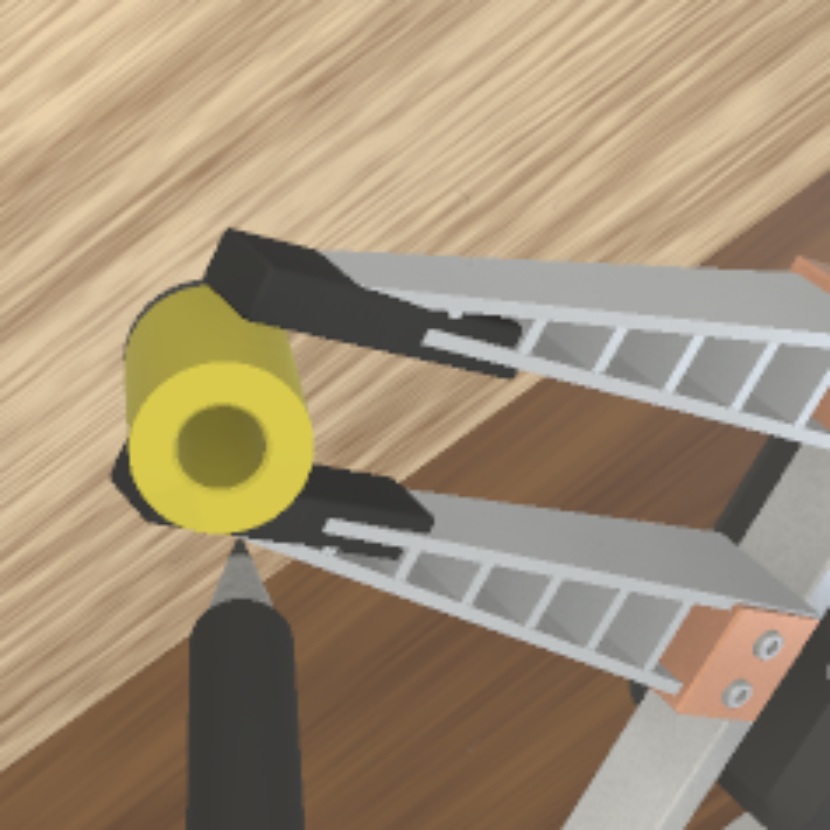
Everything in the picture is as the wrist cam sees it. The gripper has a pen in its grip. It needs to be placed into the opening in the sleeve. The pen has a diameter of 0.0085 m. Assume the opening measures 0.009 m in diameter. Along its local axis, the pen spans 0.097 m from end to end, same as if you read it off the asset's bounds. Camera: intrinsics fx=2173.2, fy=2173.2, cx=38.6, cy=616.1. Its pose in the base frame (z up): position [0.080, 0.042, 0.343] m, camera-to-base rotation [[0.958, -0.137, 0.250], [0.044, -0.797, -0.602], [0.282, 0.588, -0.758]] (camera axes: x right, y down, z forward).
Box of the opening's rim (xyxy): [176, 407, 266, 490]
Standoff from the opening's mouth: 26.9 mm
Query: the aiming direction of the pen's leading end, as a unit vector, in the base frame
[0.35, -0.10, -0.93]
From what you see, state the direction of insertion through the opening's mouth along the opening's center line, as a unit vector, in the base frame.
[0.30, -0.18, -0.94]
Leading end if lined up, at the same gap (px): (239, 564)
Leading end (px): (239, 543)
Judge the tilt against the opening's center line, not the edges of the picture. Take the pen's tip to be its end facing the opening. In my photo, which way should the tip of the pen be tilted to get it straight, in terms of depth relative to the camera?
Away from the camera
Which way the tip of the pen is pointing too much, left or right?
It points too much to the right.
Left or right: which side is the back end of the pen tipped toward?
Left
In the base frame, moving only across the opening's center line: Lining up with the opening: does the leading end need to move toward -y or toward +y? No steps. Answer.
-y
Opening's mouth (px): (221, 449)
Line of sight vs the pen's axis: 29.3°
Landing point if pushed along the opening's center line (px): (221, 430)
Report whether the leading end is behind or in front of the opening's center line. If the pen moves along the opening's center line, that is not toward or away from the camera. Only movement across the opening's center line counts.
In front
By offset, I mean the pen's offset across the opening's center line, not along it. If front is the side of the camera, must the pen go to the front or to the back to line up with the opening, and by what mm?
To the back, 2.0 mm.
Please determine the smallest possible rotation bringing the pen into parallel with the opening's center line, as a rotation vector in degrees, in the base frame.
[-4, 3, -2]
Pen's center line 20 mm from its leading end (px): (242, 664)
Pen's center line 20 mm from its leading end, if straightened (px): (256, 647)
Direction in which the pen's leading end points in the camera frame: [0.07, -0.52, 0.85]
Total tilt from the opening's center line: 5.6°
